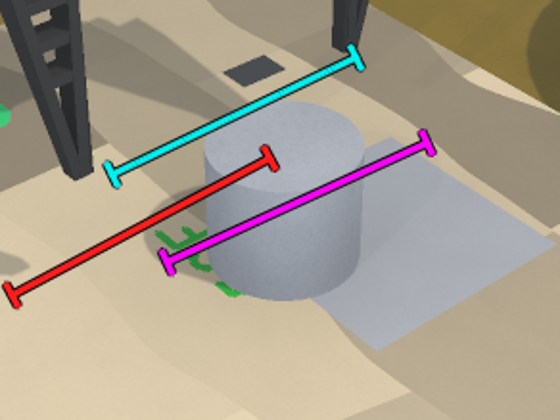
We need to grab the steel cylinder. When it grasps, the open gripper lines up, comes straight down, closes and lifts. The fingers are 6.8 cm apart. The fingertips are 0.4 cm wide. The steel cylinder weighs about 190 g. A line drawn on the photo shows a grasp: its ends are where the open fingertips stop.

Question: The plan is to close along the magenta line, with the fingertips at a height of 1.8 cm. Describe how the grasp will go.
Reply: It's held firmly, and lifts cleanly.
